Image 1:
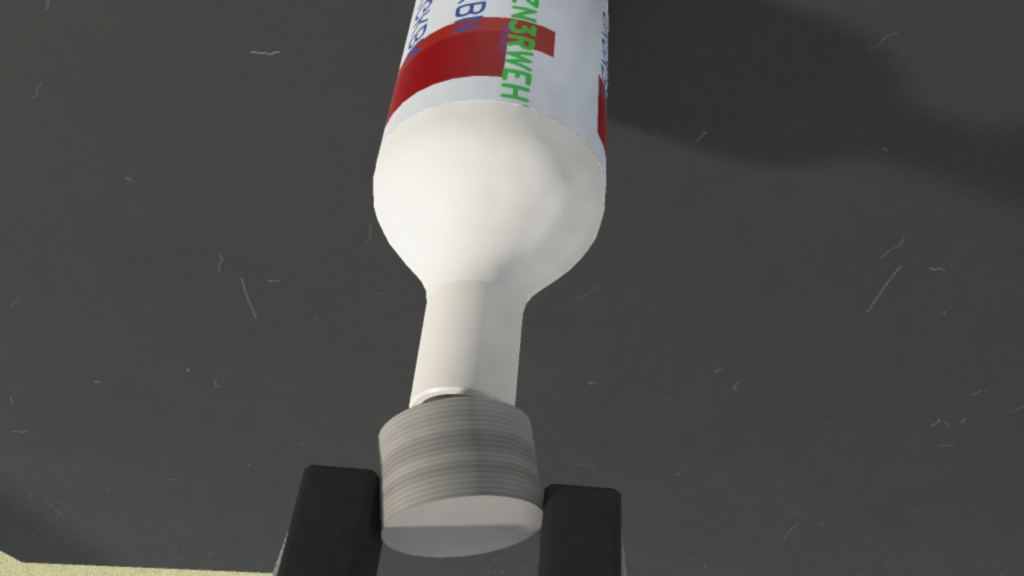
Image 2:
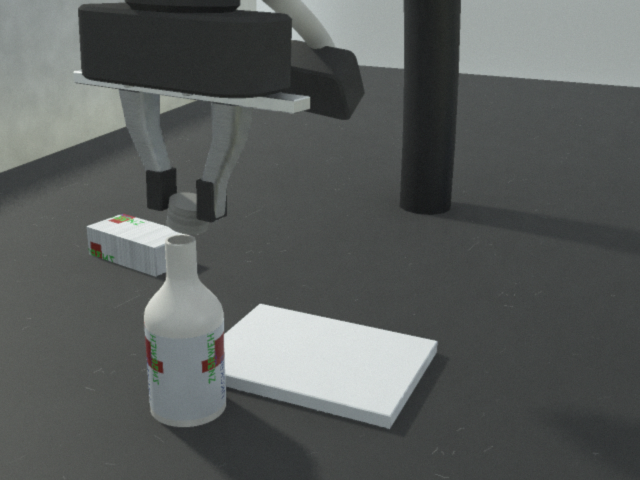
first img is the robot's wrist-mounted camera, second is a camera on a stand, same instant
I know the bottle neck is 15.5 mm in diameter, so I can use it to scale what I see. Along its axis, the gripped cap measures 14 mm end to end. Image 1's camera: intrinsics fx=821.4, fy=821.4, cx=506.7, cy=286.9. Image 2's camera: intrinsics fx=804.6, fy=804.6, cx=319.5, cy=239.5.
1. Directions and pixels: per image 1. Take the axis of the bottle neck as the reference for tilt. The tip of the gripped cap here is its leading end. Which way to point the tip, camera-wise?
Toward the camera.

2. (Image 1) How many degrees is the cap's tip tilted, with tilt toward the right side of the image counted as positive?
-11°

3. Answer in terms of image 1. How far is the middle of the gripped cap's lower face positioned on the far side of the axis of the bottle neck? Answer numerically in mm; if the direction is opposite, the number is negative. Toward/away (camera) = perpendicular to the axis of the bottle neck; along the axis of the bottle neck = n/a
-5.9

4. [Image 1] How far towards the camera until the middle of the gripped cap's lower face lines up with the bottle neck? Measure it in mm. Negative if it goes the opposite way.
-5.9
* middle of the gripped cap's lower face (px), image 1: (455, 433)
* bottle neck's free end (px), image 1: (461, 414)
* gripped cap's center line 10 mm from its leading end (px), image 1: (461, 502)
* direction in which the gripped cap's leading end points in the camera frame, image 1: [-0.12, -0.80, 0.59]
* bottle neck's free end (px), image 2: (180, 239)
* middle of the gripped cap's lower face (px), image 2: (187, 225)
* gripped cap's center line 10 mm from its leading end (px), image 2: (189, 207)
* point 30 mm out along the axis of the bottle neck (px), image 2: (177, 182)
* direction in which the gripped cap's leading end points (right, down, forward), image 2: [-0.19, 0.88, 0.44]
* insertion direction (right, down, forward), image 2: [-0.02, 0.93, 0.36]
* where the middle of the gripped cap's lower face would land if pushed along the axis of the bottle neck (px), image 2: (187, 236)
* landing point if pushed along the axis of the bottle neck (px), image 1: (460, 395)
